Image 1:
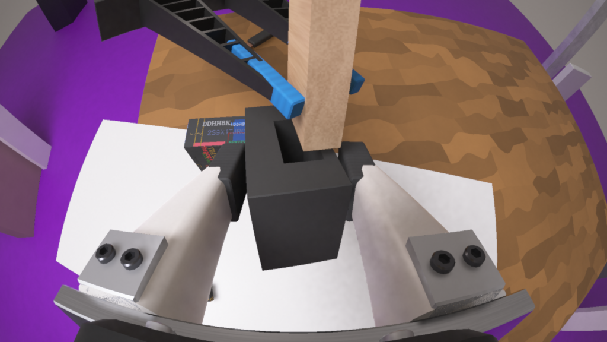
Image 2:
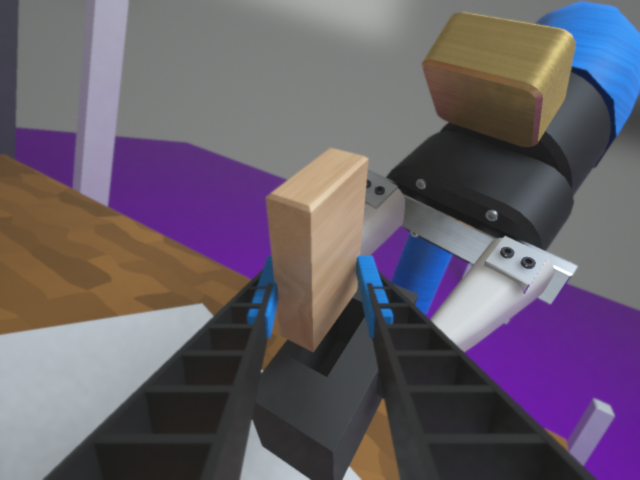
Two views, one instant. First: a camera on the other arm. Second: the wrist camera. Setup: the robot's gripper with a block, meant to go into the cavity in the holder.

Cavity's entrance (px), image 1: (295, 137)
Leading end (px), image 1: (310, 127)
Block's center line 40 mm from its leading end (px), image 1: (317, 22)
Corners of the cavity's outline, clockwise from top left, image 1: (273, 120), (304, 118), (324, 159), (283, 163)
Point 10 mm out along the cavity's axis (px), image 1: (295, 114)
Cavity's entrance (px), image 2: (333, 330)
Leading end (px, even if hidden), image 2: (320, 313)
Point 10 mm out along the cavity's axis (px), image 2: (332, 313)
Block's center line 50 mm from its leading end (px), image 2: (321, 193)
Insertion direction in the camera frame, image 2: [0.03, 0.74, 0.68]
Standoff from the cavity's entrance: 4.8 mm
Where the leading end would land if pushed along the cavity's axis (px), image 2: (321, 321)
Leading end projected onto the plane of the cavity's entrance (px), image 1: (310, 137)
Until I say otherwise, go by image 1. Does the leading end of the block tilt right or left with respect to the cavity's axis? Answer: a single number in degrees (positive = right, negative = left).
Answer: -1
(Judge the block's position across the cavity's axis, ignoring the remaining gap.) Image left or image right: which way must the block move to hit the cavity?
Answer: Image left
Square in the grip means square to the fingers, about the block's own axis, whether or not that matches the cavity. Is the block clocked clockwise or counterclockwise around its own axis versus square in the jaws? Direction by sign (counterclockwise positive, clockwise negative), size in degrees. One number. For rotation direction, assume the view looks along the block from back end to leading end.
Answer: -31
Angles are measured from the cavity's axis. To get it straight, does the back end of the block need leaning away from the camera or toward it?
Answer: Away from the camera
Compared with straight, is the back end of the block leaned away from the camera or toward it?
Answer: Toward the camera
